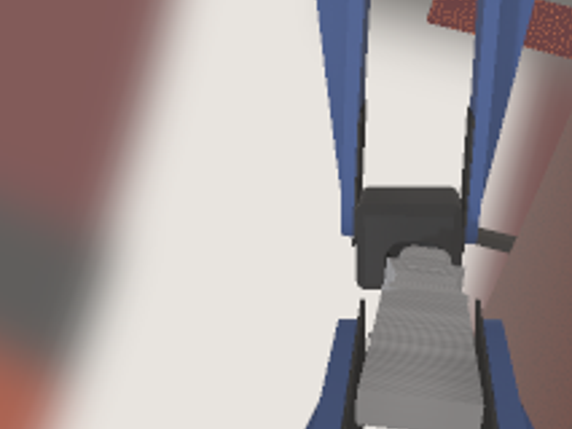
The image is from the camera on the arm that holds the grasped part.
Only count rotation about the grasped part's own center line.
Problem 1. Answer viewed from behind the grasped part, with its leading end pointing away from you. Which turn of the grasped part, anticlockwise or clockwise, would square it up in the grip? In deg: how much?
Anticlockwise, 7.2°
